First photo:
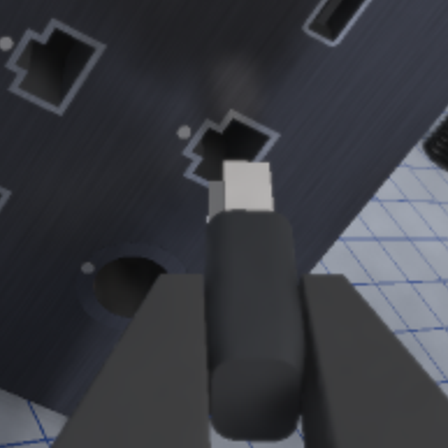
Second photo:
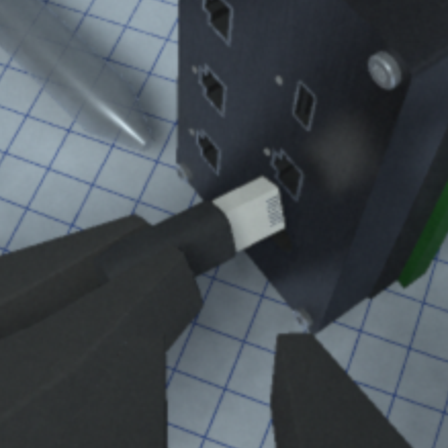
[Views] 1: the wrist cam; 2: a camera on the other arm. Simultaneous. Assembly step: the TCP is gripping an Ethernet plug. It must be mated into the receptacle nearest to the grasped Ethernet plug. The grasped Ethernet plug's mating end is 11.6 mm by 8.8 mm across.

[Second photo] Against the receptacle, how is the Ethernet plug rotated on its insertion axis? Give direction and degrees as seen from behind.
Anticlockwise 31°
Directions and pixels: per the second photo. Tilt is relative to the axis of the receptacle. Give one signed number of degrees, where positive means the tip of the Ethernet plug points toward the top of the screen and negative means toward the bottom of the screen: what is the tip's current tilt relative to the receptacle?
-6
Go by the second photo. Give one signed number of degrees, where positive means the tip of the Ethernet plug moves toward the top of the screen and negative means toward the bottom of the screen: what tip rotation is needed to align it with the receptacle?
6
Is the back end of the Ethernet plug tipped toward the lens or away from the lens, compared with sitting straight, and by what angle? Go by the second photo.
Toward the lens, 2°
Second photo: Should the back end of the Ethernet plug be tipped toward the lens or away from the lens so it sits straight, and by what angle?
Away from the lens, 2°
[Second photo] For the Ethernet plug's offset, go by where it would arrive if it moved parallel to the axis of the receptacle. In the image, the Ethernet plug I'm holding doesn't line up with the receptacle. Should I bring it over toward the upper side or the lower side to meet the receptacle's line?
upper
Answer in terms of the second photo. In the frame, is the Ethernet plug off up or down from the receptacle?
down
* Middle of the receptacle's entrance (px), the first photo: (231, 155)
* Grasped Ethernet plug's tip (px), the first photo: (245, 195)
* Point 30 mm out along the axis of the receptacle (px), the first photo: (243, 284)
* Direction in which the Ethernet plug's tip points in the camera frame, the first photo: [0.04, -0.39, 0.92]
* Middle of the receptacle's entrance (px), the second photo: (289, 176)
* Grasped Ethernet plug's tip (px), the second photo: (274, 201)
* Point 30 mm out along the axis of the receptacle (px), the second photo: (188, 240)
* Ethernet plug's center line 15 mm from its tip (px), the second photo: (221, 227)
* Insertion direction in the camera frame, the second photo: [0.82, -0.49, 0.29]
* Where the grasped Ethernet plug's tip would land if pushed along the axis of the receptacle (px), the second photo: (296, 187)
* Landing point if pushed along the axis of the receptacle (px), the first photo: (242, 169)
